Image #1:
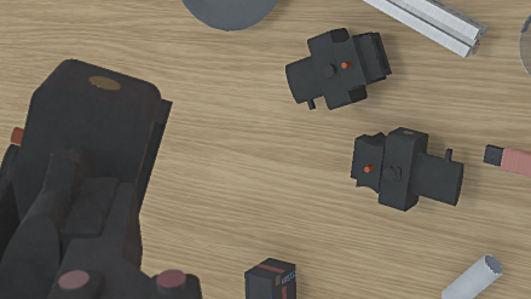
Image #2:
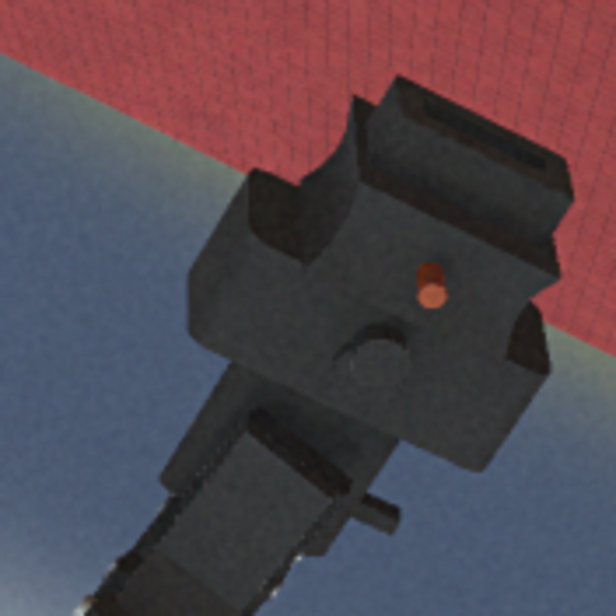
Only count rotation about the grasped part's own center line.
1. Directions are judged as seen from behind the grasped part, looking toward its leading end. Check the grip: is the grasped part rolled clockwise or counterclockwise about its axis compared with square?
Clockwise
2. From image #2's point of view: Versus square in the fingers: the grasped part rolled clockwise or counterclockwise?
Counterclockwise
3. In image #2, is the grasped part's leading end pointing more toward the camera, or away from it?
Toward
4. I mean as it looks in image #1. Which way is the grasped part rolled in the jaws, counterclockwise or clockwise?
Clockwise
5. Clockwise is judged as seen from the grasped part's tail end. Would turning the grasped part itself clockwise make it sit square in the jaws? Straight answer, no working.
No
